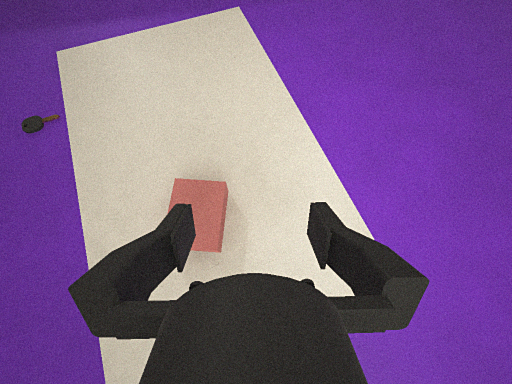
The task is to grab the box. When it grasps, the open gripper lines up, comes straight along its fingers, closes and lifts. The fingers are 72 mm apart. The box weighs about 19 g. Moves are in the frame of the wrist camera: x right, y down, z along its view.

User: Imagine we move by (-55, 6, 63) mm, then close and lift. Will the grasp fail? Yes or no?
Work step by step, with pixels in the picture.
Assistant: Open fingertips: (154, 217) and (232, 216)
Their height above the table: 18 mm
Way in: clear.
The fingers overlap it by 21 mm from their tips.
Width at the pads: 50 mm
Once gripped, the pads press on it about 5° from head-on.
Weight: about 19 g
Center of mass: (198, 215)
The pads can hold that.
Answer: No
